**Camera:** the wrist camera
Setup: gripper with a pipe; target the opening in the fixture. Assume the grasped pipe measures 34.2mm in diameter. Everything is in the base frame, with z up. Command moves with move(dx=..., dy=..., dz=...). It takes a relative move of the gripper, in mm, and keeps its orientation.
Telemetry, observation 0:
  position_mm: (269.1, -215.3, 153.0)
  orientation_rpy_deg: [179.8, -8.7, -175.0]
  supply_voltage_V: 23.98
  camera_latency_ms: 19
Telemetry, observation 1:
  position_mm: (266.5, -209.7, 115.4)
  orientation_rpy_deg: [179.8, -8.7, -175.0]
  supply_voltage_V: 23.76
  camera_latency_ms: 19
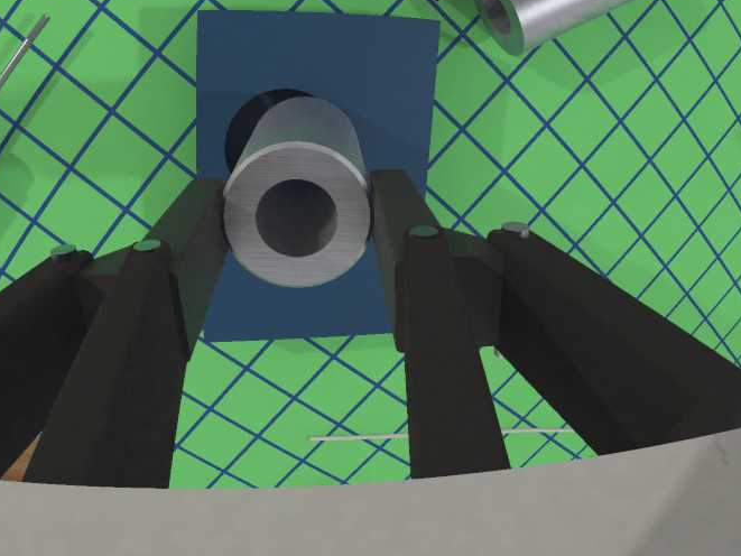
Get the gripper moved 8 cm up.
move(dx=0.0, dy=0.0, dz=80.0)

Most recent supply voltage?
23.76 V

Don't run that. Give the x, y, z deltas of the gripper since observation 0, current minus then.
(-2.6, 5.6, -37.6)
